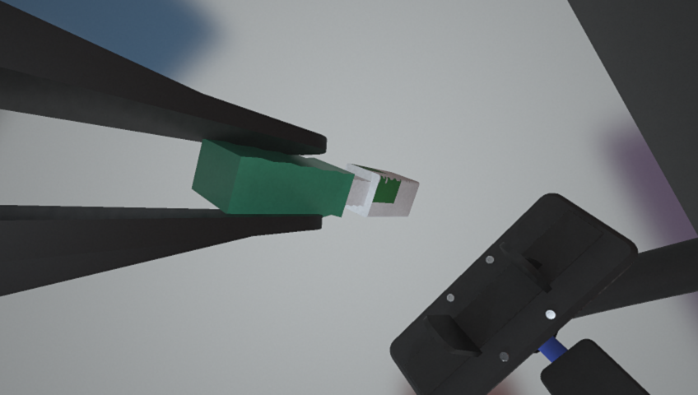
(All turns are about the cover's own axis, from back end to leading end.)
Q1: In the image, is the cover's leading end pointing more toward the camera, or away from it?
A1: away

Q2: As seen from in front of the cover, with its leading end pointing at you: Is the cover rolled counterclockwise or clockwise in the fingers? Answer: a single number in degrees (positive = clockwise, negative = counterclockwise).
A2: -17
